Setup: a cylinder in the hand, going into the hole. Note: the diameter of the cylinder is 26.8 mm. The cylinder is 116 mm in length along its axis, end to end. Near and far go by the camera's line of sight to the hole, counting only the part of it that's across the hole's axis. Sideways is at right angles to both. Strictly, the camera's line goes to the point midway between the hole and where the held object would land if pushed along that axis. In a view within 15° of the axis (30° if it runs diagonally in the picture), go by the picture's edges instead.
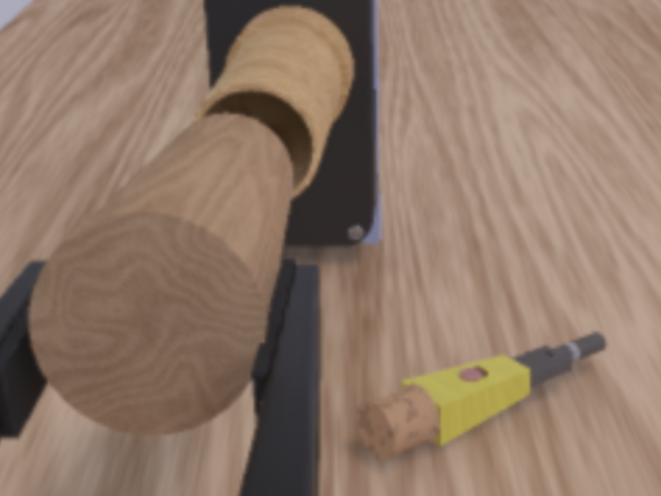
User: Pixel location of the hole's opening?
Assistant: [254, 147]
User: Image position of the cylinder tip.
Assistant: [228, 177]
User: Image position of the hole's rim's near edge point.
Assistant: [279, 97]
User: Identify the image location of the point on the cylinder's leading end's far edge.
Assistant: [201, 234]
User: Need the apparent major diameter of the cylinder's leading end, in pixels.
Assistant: 131 px
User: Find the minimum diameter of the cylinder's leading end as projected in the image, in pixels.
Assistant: 125 px
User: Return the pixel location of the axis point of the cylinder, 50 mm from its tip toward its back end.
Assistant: [205, 221]
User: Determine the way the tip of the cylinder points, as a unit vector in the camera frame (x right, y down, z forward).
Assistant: [-0.09, -0.25, 0.96]
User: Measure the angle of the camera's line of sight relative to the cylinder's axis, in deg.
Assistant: 10°
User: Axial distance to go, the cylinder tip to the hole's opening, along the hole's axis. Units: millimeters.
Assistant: 30 mm
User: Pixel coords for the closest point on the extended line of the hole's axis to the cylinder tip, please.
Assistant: [232, 192]
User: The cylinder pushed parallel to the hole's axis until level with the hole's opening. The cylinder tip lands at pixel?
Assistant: [250, 134]
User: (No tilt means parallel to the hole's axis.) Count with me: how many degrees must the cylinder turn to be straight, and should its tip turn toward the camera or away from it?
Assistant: 13 degrees, toward the camera.
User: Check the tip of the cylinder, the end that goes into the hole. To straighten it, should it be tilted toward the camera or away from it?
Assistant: Toward the camera
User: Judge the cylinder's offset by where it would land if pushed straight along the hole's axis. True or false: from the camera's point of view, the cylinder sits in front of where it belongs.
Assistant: True
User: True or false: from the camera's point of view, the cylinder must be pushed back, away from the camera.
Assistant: True
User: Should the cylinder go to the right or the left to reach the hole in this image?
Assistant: The right
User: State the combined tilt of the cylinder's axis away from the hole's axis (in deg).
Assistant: 13°
